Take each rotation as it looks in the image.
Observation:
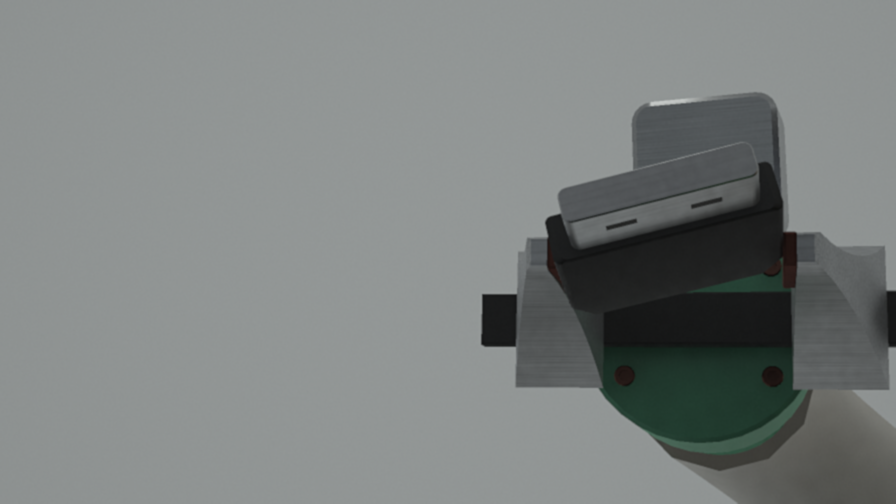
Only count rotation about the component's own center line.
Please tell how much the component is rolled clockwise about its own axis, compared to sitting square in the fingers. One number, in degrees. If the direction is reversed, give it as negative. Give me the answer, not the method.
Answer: -15
